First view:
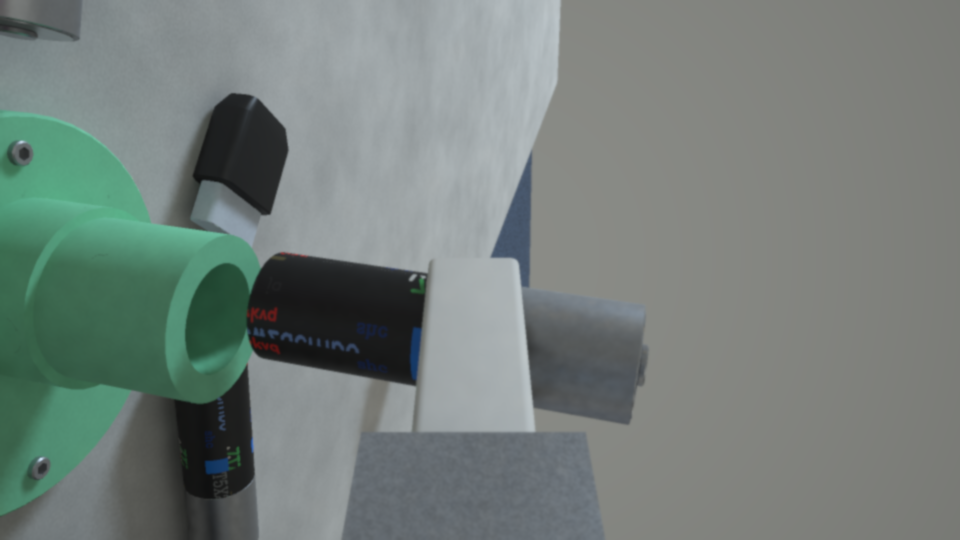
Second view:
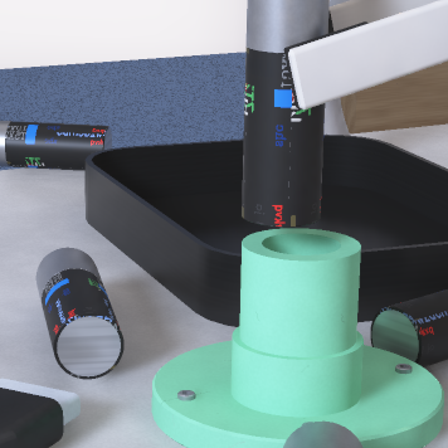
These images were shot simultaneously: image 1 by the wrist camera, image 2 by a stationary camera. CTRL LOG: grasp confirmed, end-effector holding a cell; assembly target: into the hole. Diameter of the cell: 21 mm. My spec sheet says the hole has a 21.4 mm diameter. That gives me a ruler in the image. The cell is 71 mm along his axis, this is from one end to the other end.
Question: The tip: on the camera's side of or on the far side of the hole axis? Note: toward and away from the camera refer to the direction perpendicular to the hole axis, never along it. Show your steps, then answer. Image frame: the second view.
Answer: The second view: tip at [280, 217], hole at [301, 244]
The first view: tip at [274, 305], hole at [220, 318]
Let g be the gap along the axis, d the offset away from the second view's camera, and s the offset to the right in the second view
s ≈ -5.7 mm
In the second view it looks 6.9 mm out along the axis: 0.96 g + 0.27 d = 6.9
In the first view it looks -4.3 mm across the axis (down is positive): 0.96 d + 0.27 s = -4.3
Solving: g = 8.0 mm, d = -2.9 mm
Answer: camera's side
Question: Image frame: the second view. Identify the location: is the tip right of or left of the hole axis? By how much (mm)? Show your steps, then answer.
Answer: Tip at [280, 217], hole at [301, 244]
Gap along the axis ≈ 8.0 mm
Pushed straight in, it lands at [279, 246]
Its miss has a component of 21.3 px left
Scale that way ≈ 3.72 px/mm
Offset = 21.3 / 3.72 = 5.7 mm
Answer: 5.7 mm left
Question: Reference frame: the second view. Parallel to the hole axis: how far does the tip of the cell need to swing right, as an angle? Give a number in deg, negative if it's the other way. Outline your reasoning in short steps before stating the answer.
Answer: Tip at [280, 217]
50 mm back along its center line: [287, 29]
If it were straight, that would be at [287, 29]
The difference has a component of 0.0 px right
At about 3.9 px/mm, that's 0.0 / 3.9 = 0.0 mm
Its back end leans asin(0.0 / 50) = 0° that way
Answer: 0
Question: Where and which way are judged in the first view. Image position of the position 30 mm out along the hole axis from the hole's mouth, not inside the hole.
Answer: [367, 343]
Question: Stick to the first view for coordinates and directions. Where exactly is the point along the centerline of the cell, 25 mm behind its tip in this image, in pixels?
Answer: [395, 324]
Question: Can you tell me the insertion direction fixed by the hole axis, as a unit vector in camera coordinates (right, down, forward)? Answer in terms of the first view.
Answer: [-0.97, -0.13, 0.21]
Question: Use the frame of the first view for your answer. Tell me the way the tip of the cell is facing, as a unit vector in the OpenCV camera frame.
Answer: [-0.97, -0.13, 0.21]
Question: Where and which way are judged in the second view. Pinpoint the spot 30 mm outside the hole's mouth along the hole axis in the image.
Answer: [305, 134]
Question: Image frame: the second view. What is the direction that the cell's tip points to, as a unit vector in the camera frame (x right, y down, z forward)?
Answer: [-0.02, 0.95, 0.32]
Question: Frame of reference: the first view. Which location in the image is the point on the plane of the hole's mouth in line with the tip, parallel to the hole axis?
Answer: [237, 299]
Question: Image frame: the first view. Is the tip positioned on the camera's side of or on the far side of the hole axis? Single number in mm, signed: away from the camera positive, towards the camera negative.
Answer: 4.8
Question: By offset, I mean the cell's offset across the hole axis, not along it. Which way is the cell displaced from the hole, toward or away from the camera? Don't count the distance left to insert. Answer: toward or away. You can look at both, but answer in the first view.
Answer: away
